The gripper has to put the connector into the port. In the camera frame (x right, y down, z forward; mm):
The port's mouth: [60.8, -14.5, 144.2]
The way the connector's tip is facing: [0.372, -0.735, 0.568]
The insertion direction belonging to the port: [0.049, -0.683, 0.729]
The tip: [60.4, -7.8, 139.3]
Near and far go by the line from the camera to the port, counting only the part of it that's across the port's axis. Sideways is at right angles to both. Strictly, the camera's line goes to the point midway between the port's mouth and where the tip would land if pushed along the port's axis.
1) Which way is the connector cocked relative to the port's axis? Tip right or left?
right

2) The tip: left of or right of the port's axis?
left

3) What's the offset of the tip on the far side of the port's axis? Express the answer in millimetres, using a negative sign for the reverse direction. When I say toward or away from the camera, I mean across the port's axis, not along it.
1.4
